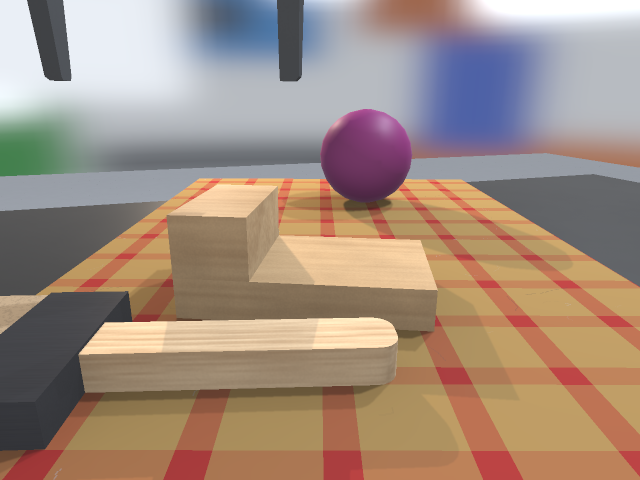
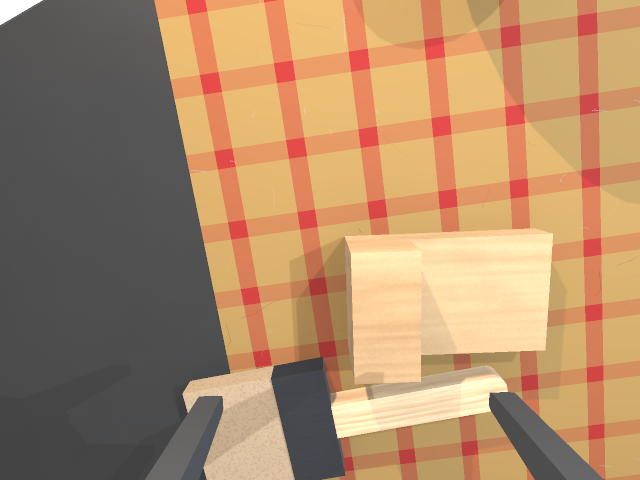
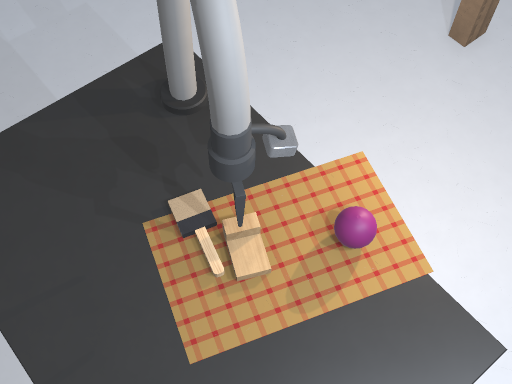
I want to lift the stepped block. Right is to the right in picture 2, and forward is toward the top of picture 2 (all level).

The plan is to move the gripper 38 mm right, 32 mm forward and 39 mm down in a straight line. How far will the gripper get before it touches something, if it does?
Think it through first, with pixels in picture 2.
Path of the gripper's tip: (356, 400) to (448, 265)
Height above the table: 83 mm to 44 mm
Nothing is in the way.
Answer: All the way
